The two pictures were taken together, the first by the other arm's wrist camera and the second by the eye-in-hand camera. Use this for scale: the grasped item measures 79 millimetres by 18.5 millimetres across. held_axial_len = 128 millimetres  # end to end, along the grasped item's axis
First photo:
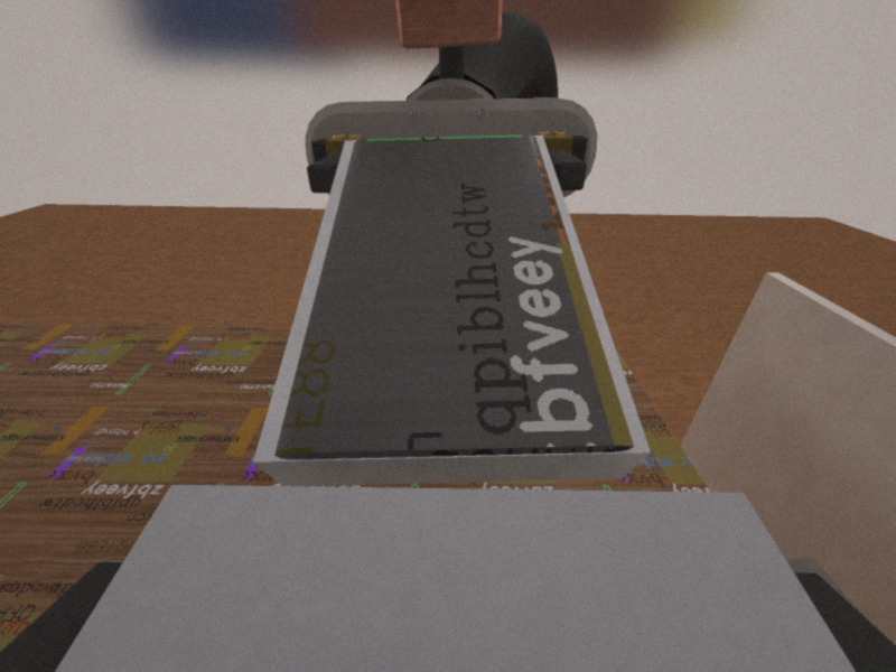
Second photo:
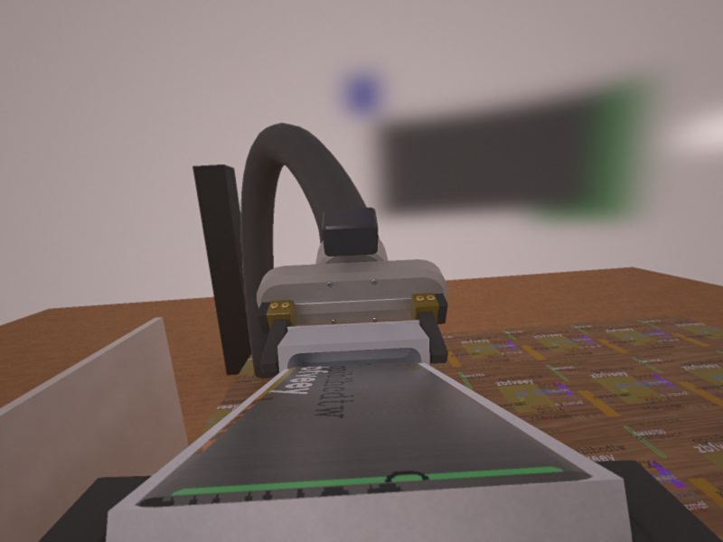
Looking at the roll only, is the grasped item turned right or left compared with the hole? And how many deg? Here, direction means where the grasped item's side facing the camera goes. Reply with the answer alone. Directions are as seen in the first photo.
left, 1.1 deg
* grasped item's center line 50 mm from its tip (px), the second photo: (357, 406)
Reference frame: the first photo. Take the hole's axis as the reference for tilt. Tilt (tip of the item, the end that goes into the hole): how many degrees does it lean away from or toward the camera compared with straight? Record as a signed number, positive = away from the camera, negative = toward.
14.7°
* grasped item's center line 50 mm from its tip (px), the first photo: (449, 297)
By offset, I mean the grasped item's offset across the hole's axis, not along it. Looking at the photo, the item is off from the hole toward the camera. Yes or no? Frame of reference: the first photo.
No
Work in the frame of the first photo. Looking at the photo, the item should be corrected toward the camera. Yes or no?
Yes
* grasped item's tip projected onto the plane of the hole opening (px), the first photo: (454, 539)
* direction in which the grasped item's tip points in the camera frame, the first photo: [0.02, 0.80, -0.60]
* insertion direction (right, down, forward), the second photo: [-0.02, -0.11, 0.99]
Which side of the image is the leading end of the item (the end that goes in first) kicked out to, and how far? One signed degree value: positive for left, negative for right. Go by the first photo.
-1.7°
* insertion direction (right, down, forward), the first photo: [-0.01, 0.62, -0.79]
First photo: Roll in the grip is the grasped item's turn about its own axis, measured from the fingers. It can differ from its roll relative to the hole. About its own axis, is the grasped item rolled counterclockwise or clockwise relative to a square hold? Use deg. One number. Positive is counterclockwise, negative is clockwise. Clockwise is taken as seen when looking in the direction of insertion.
0.4
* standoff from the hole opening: 14.2 mm
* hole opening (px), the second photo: (354, 366)
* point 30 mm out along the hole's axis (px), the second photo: (354, 390)
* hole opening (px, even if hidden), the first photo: (454, 532)
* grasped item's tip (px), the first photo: (454, 470)
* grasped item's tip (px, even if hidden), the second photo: (355, 381)
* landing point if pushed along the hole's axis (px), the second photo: (355, 370)
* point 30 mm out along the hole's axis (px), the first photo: (454, 405)
